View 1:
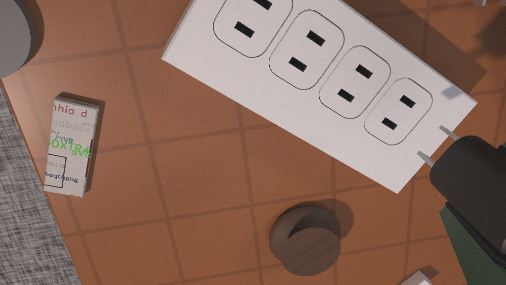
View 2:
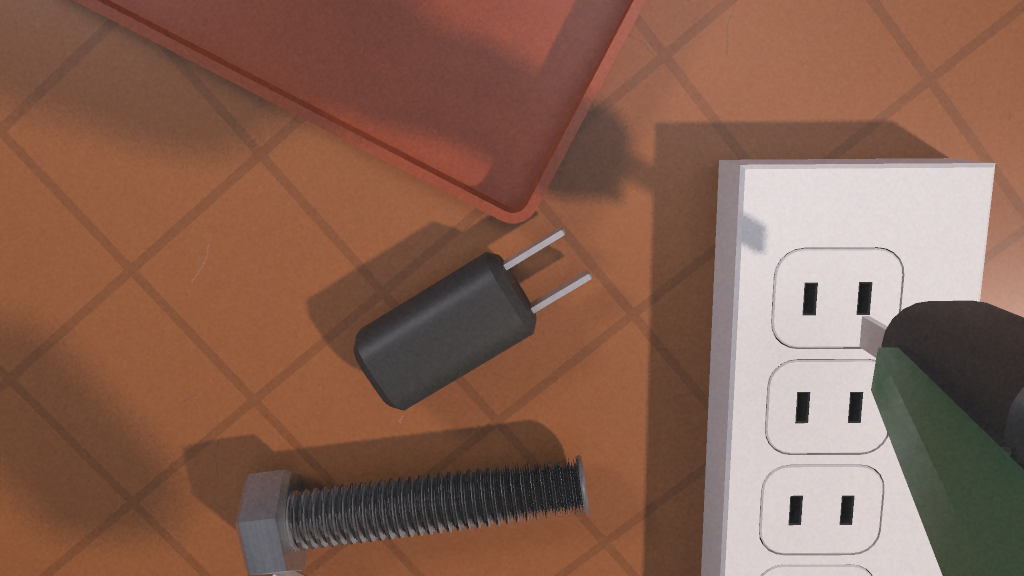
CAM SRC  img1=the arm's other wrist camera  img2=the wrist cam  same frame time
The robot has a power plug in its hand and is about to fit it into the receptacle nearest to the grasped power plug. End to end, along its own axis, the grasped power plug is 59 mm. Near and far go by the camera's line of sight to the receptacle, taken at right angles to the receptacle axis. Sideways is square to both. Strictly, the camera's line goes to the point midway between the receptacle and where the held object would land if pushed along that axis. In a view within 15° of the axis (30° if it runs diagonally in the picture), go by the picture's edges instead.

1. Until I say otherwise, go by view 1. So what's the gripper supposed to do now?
It's lined up and straight, so slide it straight in.
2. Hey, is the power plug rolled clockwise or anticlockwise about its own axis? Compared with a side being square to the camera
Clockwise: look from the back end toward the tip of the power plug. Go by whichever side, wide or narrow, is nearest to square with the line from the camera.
anticlockwise
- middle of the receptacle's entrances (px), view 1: (398, 112)
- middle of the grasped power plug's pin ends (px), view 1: (433, 142)
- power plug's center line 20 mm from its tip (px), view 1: (463, 167)
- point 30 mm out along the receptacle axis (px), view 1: (432, 141)
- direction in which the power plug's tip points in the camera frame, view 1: [-0.13, -0.44, 0.89]
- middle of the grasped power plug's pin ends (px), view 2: (895, 330)
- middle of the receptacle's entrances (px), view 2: (837, 298)
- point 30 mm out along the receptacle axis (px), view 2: (894, 331)
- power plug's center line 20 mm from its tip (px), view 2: (946, 359)
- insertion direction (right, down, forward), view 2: [0.01, -0.21, 0.98]
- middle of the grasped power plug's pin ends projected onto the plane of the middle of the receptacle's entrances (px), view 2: (837, 297)
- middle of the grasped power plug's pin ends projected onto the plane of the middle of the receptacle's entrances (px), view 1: (399, 113)
